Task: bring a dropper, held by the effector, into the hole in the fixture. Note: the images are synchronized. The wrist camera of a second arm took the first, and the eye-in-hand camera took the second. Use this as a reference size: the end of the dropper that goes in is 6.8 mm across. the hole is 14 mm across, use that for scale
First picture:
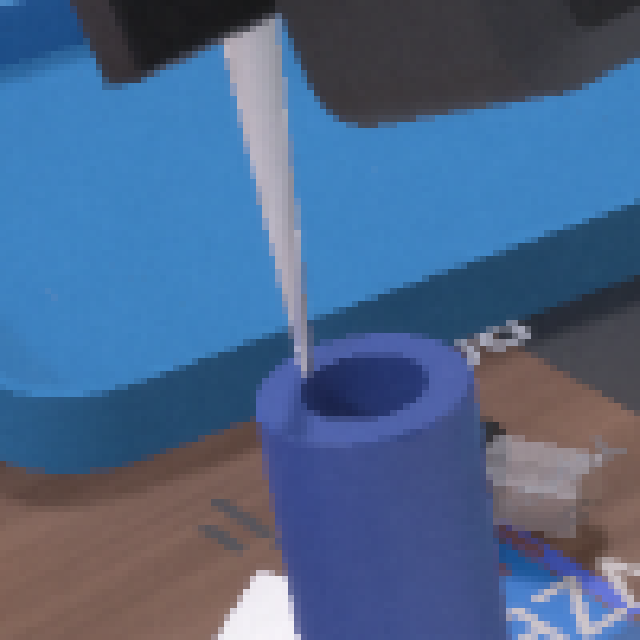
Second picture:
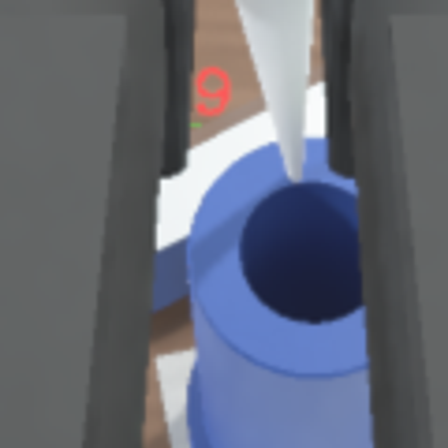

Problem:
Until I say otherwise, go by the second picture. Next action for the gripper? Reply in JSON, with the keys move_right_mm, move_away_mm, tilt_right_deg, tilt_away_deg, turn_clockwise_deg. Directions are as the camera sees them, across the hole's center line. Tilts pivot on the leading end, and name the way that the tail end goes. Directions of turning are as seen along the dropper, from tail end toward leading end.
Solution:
{"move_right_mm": 2.1, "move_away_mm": -7.4, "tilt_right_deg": 3, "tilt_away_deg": 4, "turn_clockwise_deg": 0}
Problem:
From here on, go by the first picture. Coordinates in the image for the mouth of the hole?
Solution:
(364, 386)
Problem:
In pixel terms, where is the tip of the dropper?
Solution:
(307, 370)
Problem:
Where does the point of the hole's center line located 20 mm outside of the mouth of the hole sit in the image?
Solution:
(338, 221)
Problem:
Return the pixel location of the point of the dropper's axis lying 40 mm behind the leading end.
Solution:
(252, 49)
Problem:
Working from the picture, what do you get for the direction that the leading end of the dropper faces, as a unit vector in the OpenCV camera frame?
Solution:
[0.09, 0.78, 0.61]
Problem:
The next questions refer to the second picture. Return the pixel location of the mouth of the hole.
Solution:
(313, 251)
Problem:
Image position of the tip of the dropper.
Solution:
(295, 175)
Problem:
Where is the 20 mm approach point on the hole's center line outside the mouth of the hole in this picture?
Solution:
(319, 167)
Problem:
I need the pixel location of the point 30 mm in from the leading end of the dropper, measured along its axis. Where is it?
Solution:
(281, 56)
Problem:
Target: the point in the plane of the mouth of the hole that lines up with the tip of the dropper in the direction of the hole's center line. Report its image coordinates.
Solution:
(295, 176)
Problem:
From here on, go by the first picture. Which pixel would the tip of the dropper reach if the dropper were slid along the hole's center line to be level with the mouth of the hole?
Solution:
(307, 372)
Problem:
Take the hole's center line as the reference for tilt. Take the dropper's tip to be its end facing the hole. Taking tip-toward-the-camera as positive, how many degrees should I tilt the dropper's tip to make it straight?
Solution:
5.3 degrees
